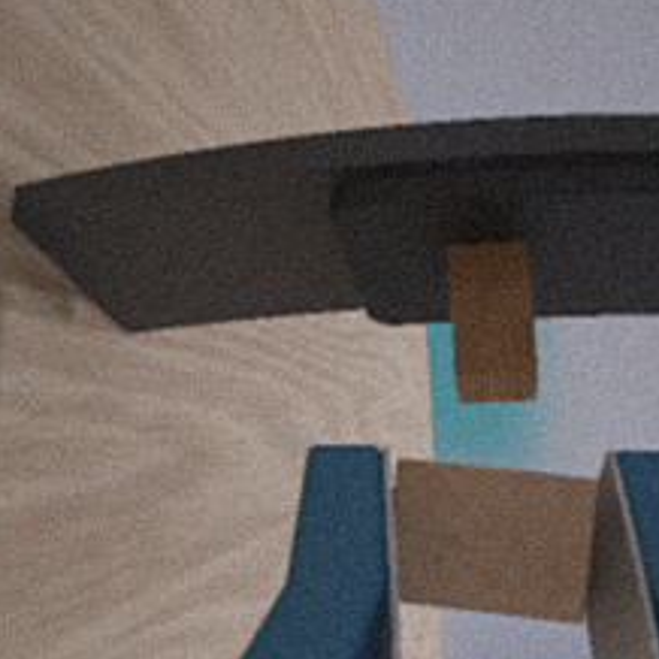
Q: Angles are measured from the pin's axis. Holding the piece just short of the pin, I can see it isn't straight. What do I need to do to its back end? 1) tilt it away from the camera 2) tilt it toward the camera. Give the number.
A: 2
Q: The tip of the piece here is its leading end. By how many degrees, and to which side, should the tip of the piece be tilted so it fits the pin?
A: 8° to the left
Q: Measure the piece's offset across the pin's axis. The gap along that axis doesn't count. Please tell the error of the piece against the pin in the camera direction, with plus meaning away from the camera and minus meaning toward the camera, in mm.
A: -33.8 mm
